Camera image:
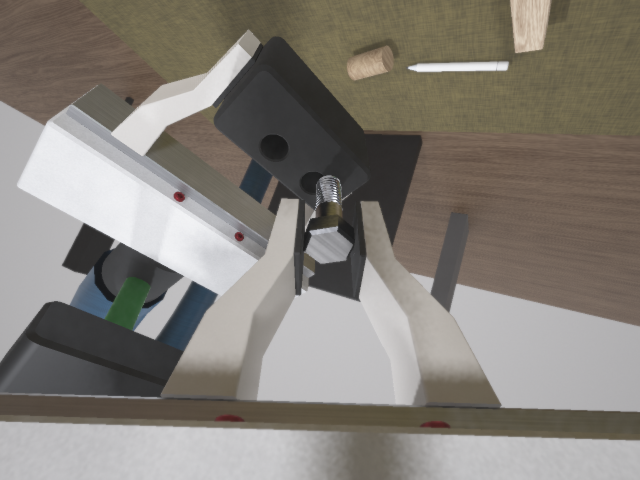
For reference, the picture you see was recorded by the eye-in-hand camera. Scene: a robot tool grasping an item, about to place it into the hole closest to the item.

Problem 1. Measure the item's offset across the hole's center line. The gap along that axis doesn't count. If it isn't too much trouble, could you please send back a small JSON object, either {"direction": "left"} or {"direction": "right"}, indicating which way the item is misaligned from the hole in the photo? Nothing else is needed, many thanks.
{"direction": "right"}
